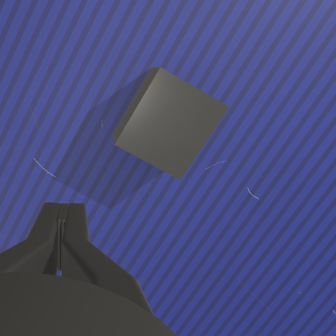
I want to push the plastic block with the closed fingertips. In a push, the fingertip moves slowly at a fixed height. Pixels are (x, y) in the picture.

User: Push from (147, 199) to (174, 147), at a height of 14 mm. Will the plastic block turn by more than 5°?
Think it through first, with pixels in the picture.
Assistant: In the picture, it goes mostly up.
The center of mass is at (165, 122).
The push's line passes right of the center of mass.
Pushing up, right of the center of mass, turns it counterclockwise.
Answer: Yes.
